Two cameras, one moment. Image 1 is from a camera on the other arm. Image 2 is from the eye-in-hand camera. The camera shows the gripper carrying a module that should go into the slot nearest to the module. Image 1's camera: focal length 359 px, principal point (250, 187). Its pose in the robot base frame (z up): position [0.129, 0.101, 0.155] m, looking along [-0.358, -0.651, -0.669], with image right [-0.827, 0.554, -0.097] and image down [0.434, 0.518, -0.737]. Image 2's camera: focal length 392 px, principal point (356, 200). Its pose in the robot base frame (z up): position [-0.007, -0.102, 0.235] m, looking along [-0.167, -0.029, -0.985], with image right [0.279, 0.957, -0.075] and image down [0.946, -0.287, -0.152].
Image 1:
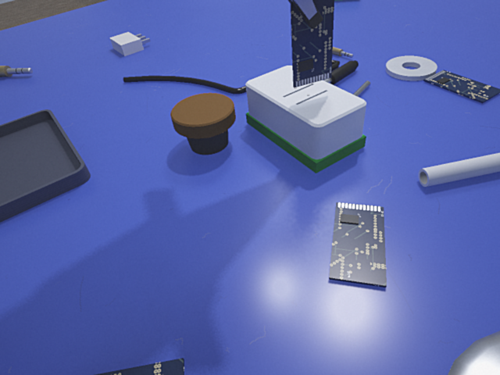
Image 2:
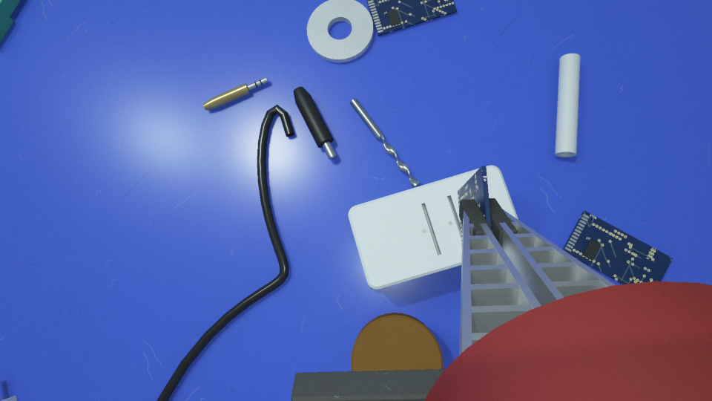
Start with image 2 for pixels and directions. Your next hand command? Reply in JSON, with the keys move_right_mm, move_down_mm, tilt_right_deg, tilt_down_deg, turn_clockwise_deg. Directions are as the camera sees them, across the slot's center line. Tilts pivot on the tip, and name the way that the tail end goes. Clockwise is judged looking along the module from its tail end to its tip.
{"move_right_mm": 0.0, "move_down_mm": 0.0, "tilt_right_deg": 1, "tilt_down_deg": 0, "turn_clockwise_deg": -14}

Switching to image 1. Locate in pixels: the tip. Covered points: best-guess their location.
(312, 82)

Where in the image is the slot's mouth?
(312, 97)

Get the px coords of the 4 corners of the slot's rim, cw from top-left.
(295, 103), (326, 89), (328, 90), (297, 104)

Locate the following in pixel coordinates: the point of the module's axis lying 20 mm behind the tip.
(312, 51)

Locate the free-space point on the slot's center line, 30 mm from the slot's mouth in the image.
(312, 52)

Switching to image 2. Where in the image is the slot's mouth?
(457, 221)

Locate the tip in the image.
(461, 218)

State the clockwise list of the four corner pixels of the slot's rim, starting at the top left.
(447, 196), (450, 195), (467, 246), (464, 247)

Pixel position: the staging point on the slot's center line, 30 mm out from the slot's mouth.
(470, 213)

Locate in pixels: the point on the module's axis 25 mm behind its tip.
(471, 212)

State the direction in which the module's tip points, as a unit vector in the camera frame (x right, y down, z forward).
[0.10, 0.14, 0.98]

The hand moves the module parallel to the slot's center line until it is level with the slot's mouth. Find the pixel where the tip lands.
(457, 221)

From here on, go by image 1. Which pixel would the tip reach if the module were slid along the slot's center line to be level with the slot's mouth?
(312, 97)

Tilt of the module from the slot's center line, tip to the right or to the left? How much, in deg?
1° right

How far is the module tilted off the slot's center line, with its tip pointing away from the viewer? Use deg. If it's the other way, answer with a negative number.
-1

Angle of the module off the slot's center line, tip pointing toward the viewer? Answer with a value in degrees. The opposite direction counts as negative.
+1
